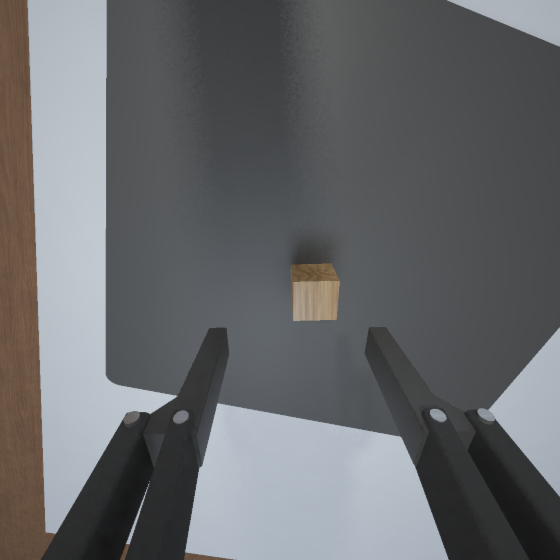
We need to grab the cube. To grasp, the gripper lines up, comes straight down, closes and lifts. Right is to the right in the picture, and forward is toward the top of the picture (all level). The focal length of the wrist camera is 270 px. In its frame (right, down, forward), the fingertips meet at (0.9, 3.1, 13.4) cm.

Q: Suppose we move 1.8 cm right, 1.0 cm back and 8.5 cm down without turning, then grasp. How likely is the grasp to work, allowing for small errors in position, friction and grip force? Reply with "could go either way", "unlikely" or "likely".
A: likely

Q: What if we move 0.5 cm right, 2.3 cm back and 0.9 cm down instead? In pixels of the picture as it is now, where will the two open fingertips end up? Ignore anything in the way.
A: (242, 364) and (364, 363)

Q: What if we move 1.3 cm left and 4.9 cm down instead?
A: (220, 295) and (324, 294)

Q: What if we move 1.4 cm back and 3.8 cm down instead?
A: (239, 322) and (345, 321)

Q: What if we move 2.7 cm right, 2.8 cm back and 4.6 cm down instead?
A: (281, 332) and (380, 331)

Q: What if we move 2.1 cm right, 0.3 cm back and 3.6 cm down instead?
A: (272, 307) and (382, 307)

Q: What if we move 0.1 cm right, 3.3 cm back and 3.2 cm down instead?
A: (241, 351) and (346, 350)

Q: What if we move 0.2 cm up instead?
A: (227, 344) and (368, 344)

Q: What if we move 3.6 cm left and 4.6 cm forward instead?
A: (134, 254) and (297, 254)
